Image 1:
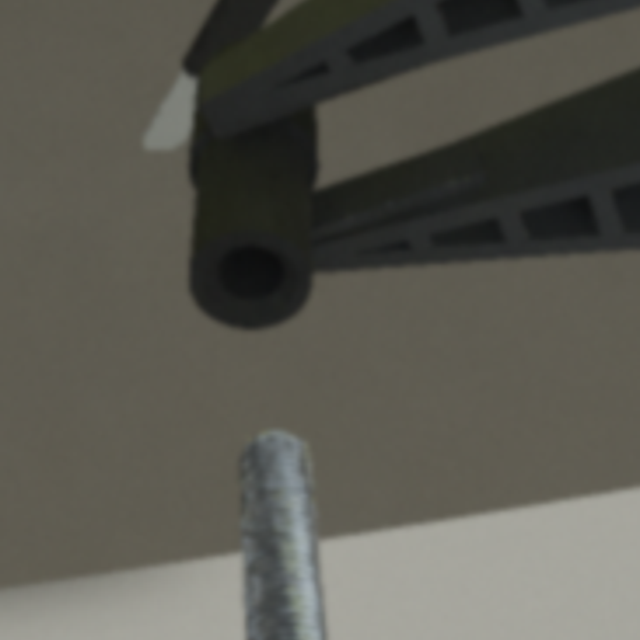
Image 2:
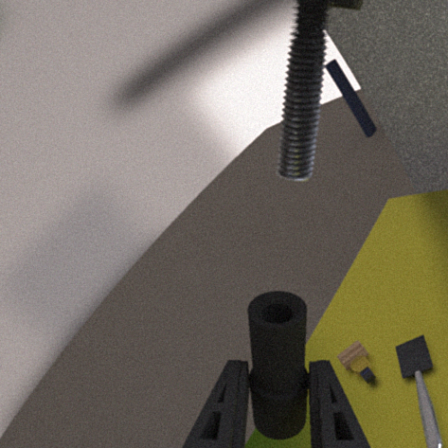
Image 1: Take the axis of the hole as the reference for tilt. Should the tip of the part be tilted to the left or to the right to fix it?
The tip should be tilted to the right.

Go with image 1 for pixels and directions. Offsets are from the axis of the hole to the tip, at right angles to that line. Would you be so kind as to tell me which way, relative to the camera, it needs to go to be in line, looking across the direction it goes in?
Away from the camera

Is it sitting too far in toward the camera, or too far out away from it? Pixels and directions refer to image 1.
Too far in toward the camera

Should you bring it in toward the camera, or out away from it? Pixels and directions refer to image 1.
Out away from it

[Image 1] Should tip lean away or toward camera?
toward

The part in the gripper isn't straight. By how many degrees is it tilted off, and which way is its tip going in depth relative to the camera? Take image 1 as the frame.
6.5°, tip away from the camera

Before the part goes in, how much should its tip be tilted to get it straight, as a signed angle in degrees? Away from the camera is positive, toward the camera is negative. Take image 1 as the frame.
-6.5°

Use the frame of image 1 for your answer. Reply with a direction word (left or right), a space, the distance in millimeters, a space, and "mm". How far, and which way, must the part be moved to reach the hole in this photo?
left 3.3 mm

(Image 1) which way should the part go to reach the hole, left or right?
left

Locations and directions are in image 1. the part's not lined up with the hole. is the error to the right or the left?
to the right
